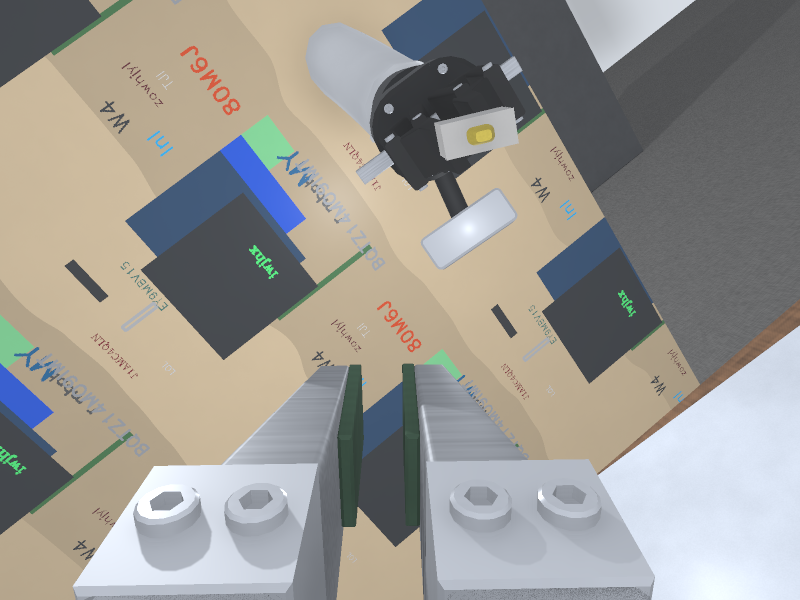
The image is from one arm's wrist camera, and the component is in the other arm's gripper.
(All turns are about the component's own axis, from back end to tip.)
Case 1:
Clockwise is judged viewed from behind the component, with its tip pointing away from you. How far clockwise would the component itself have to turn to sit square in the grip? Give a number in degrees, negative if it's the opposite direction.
22.2

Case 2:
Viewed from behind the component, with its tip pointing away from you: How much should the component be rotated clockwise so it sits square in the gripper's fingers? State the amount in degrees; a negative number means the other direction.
22.2

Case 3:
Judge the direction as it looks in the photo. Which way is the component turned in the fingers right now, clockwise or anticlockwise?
Clockwise
